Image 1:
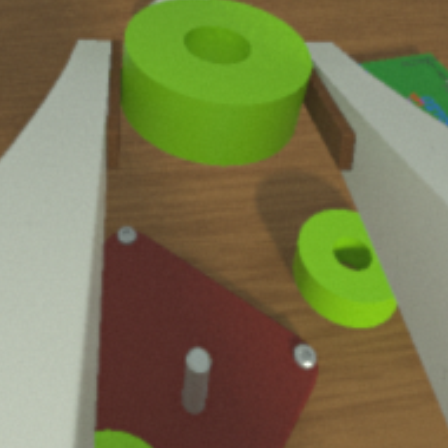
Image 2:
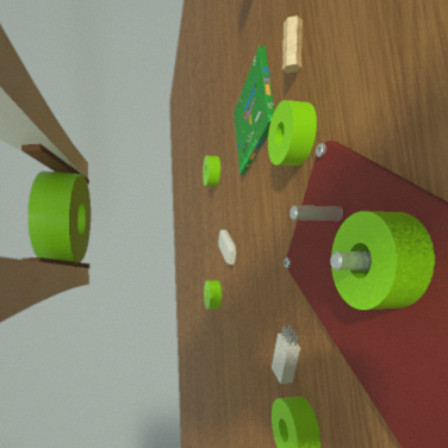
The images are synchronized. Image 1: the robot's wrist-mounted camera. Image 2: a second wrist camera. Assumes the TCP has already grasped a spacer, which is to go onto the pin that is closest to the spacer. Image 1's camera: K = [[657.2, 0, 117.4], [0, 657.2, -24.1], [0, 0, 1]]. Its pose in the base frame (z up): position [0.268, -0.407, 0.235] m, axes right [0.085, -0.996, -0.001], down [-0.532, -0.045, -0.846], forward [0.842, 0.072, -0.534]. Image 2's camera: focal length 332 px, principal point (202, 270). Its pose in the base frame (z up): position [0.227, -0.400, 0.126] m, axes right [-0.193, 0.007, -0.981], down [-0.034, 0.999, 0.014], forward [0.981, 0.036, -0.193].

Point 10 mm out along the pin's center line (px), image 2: (270, 212)
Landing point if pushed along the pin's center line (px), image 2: (290, 222)
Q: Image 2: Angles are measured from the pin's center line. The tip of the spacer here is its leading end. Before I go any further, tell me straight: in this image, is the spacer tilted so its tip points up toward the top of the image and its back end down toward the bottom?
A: No
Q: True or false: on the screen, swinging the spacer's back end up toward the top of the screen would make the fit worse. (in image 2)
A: True
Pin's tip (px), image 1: (198, 358)
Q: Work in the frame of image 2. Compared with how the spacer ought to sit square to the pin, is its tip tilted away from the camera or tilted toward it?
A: Toward it
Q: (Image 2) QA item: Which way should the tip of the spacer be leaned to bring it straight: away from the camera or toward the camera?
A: The tip should be leaned 4° away from the camera.
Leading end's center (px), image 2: (81, 219)
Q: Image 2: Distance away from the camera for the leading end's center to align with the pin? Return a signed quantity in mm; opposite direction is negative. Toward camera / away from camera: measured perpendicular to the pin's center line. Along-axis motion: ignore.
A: -2
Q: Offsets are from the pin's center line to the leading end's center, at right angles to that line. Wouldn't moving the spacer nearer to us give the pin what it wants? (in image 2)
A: Yes
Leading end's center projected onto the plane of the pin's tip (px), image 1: (183, 348)
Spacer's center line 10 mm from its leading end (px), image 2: (54, 217)
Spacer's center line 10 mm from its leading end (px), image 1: (214, 59)
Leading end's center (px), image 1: (207, 102)
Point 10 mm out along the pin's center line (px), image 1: (201, 337)
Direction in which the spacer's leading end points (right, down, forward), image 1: [-0.07, 0.88, 0.48]
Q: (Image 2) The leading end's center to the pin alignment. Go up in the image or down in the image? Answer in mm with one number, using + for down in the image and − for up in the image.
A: -4
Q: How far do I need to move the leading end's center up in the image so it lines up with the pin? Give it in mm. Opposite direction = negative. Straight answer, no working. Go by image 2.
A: +4
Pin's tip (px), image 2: (292, 212)
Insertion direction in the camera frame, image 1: [0.00, 0.85, 0.53]
